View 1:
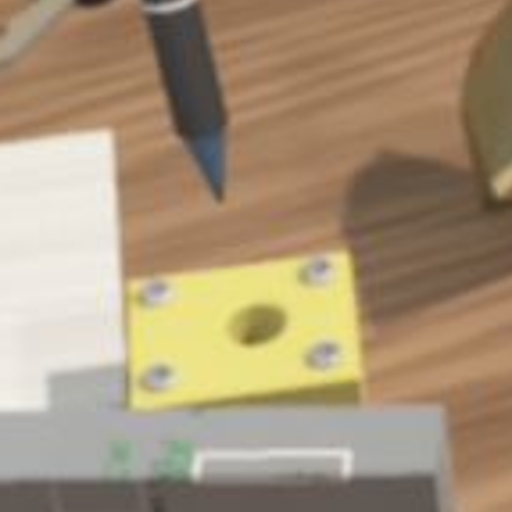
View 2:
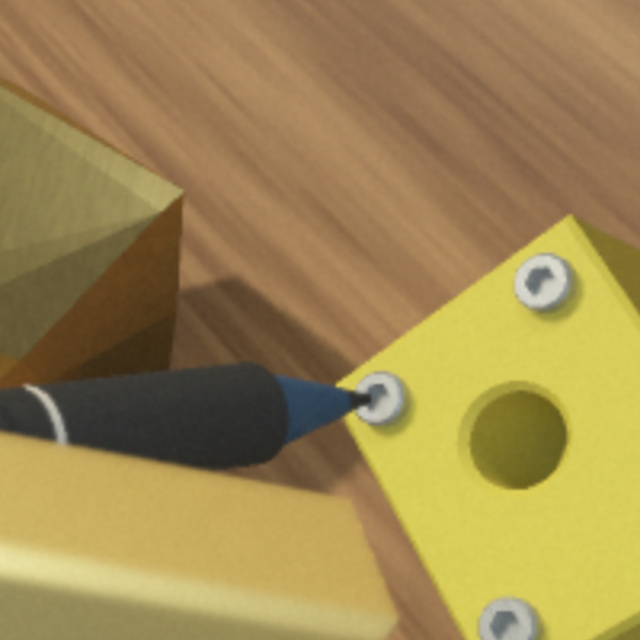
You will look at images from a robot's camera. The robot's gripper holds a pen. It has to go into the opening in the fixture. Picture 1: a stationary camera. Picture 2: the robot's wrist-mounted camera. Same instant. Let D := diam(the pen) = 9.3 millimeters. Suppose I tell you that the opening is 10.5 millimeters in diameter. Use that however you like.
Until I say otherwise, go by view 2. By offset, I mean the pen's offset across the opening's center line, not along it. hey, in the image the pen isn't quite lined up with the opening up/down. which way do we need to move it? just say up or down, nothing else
up
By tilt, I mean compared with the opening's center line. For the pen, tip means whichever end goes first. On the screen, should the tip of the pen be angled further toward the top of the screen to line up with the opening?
No
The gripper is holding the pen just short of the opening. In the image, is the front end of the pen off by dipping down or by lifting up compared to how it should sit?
up
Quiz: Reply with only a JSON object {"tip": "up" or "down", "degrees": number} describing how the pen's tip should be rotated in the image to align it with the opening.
{"tip": "down", "degrees": 19}
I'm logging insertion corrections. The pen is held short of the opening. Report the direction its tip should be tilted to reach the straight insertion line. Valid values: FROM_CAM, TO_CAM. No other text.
FROM_CAM
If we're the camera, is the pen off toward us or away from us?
toward us
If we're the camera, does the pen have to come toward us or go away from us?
away from us
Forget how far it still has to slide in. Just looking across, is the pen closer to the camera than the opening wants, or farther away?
closer
